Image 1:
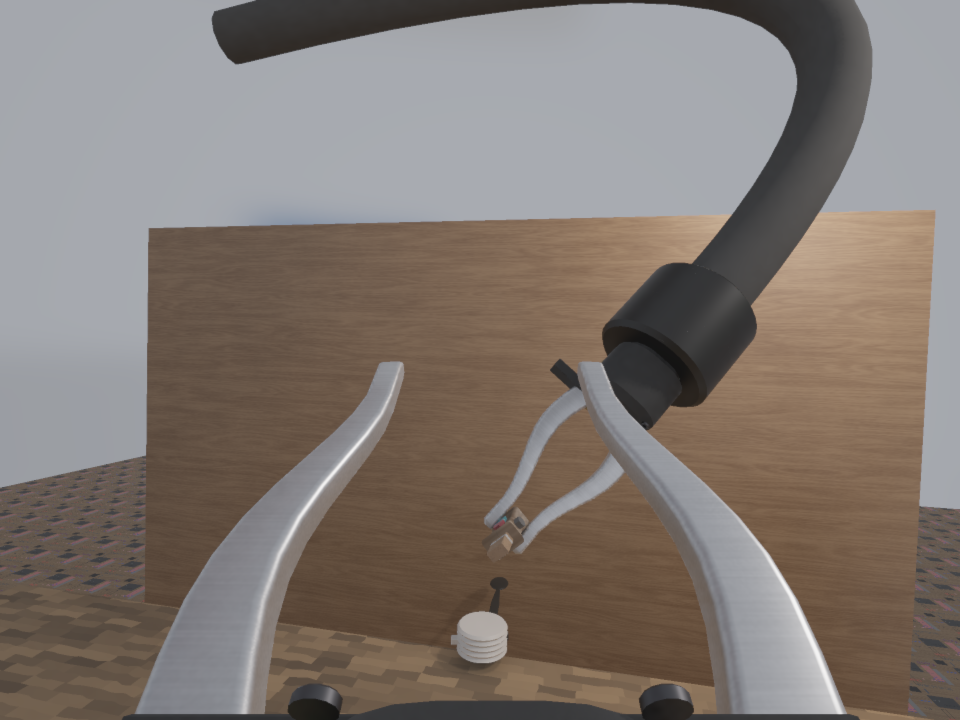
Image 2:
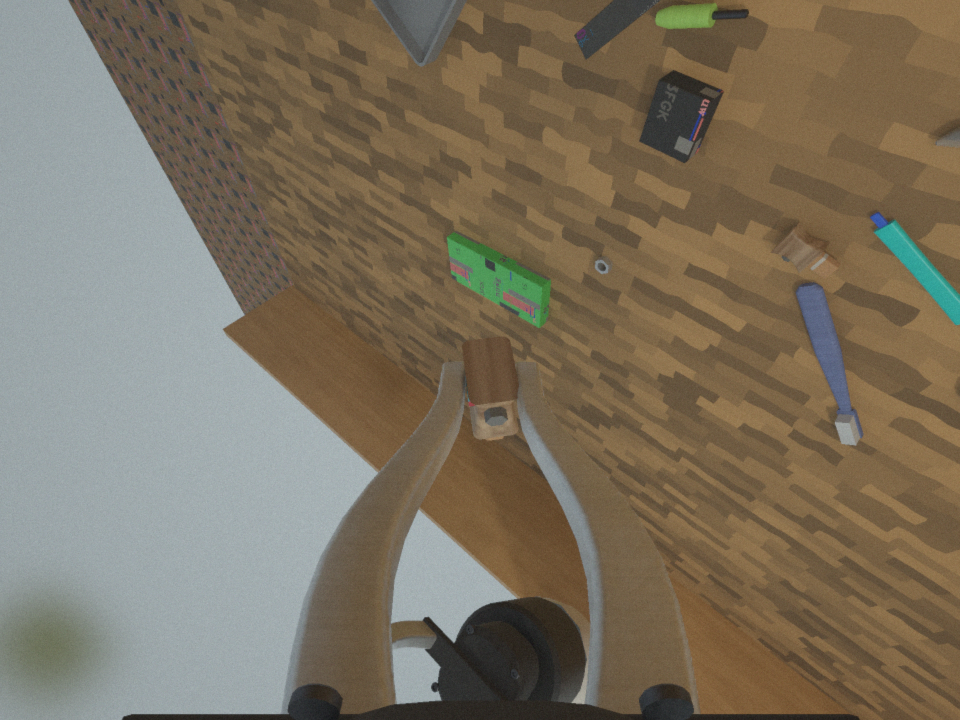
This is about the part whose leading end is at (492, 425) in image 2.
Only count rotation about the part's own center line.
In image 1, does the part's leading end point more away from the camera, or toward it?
toward

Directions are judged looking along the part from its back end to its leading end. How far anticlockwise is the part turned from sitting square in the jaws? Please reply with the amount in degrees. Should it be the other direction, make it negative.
8

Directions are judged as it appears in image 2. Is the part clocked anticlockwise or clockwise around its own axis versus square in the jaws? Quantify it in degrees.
8° anticlockwise

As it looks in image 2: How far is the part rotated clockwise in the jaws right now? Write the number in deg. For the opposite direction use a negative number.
-8
